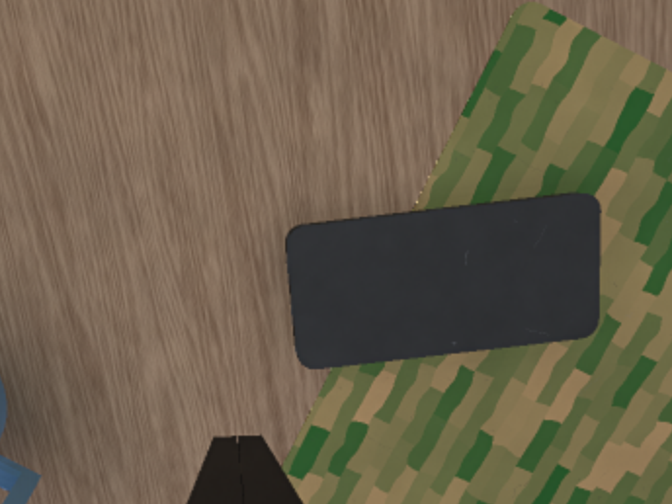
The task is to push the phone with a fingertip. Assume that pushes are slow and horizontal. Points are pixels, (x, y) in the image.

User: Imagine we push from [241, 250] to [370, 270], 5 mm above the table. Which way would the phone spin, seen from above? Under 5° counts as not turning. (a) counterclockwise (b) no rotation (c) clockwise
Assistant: b
